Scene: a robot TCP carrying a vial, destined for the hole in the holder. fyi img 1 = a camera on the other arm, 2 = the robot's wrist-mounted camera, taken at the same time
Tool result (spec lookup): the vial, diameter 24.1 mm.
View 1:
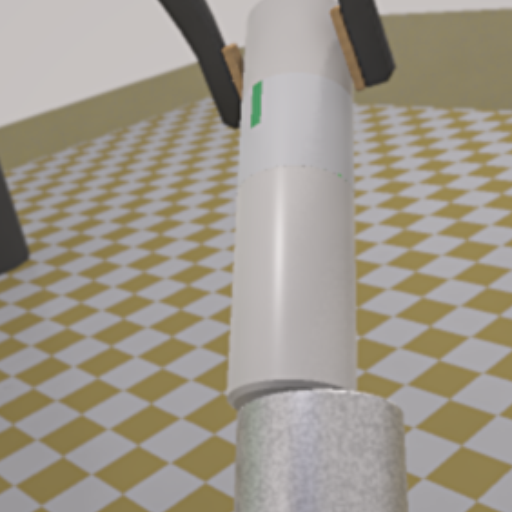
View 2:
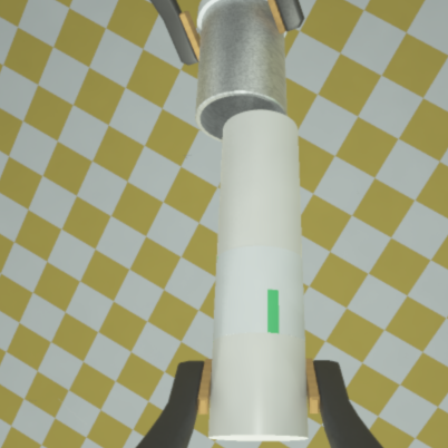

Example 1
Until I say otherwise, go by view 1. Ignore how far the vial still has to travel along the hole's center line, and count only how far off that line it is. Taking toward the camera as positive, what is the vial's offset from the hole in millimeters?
-4 mm
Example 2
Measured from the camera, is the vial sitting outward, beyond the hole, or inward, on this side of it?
Outward
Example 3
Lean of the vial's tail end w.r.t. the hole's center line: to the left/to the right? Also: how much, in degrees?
Right, 1°
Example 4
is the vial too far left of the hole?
yes
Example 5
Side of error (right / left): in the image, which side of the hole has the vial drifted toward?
Left
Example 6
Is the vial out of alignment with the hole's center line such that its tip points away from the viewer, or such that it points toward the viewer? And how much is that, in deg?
0°
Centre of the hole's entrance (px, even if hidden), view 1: (320, 415)
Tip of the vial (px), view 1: (291, 406)
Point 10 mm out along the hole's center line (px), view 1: (319, 363)
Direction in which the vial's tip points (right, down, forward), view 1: [-0.01, 0.91, -0.42]
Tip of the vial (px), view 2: (260, 129)
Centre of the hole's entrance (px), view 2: (241, 120)
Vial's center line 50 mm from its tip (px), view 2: (259, 279)
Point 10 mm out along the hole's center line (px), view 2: (240, 146)
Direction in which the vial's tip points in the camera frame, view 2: [0.01, -0.87, 0.49]
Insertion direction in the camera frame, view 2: [0.00, -0.87, 0.50]
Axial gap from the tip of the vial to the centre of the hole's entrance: 3 mm
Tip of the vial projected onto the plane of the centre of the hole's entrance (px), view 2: (260, 121)
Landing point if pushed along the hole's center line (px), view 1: (291, 421)
